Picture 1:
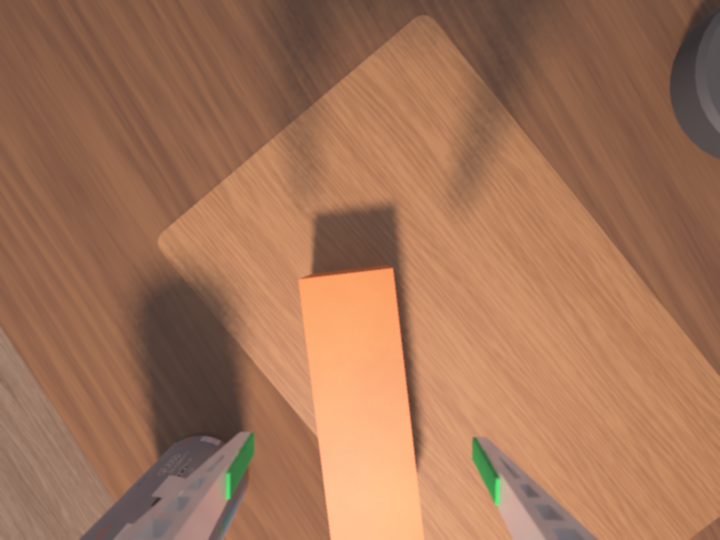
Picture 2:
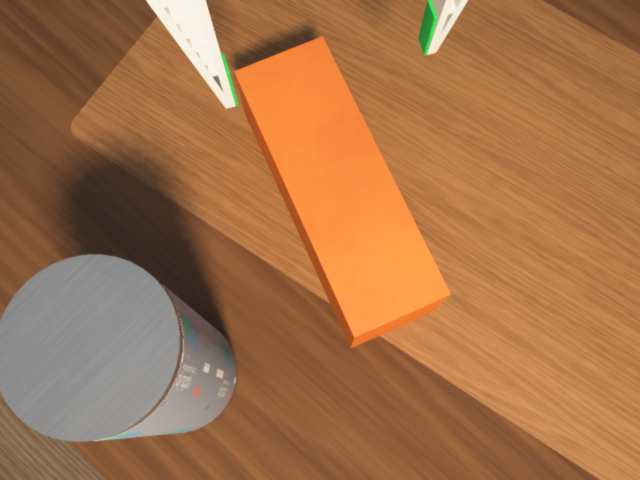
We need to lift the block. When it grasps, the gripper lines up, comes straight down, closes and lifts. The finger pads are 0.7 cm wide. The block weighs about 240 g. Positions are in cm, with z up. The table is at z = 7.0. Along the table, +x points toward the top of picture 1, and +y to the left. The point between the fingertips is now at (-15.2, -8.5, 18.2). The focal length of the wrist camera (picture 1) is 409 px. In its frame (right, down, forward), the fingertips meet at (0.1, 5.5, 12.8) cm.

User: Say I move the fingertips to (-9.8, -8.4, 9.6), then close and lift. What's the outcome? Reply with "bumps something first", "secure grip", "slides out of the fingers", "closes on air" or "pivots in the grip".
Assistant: slides out of the fingers

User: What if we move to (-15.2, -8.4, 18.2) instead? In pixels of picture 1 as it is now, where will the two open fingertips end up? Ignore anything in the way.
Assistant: (251, 443) and (468, 447)

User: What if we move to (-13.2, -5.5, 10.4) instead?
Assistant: (238, 330) and (373, 332)

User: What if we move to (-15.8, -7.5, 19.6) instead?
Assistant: (206, 485) and (449, 490)

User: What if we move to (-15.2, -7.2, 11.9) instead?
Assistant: (264, 380) and (410, 382)

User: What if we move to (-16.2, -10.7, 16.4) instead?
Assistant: (331, 447) and (522, 451)

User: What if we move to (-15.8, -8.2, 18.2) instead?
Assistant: (245, 459) and (462, 464)
